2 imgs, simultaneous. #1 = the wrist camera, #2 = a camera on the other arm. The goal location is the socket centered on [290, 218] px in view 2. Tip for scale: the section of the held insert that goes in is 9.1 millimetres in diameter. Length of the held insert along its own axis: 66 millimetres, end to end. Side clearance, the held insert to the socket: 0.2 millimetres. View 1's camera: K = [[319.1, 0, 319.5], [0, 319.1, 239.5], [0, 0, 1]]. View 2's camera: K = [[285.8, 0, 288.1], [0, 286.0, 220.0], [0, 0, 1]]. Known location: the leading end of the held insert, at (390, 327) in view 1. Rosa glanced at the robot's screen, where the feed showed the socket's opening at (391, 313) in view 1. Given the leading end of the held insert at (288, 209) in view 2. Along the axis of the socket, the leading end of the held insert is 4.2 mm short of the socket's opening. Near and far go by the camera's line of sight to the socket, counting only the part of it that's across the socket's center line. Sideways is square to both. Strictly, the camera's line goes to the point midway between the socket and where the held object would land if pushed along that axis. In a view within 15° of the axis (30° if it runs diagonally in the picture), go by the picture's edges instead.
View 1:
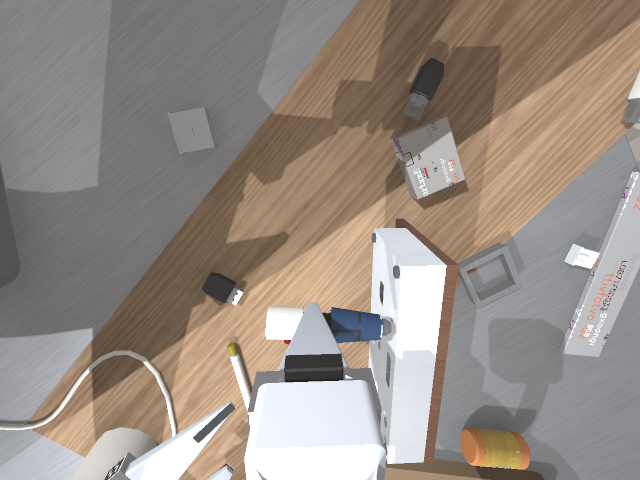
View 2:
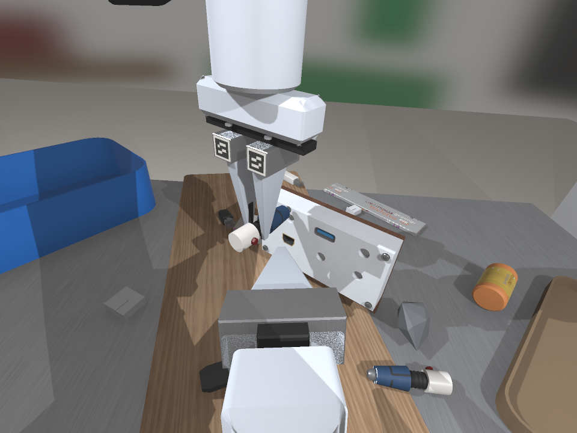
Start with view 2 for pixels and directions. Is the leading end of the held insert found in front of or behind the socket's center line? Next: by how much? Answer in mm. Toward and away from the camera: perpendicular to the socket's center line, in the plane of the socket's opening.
In front, 10.6 mm
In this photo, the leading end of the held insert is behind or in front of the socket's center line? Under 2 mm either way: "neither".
In front
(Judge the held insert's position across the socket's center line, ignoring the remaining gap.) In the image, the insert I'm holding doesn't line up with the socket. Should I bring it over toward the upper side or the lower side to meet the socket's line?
lower
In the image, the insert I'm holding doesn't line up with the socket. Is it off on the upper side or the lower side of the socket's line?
upper
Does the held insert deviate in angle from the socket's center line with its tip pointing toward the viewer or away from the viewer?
Toward
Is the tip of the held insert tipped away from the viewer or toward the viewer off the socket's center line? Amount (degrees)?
Toward, 3 deg
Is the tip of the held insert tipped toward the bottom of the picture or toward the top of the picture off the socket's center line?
Down
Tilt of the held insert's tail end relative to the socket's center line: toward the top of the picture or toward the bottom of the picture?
Up
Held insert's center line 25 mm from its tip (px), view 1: (343, 325)
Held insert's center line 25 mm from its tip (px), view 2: (270, 220)
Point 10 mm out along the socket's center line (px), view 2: (283, 223)
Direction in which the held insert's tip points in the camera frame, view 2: [0.64, -0.43, 0.64]
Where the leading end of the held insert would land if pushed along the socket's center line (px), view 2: (291, 207)
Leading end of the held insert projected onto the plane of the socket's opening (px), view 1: (397, 327)
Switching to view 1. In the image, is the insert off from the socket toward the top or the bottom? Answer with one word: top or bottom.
bottom
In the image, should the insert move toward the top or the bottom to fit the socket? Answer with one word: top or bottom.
top
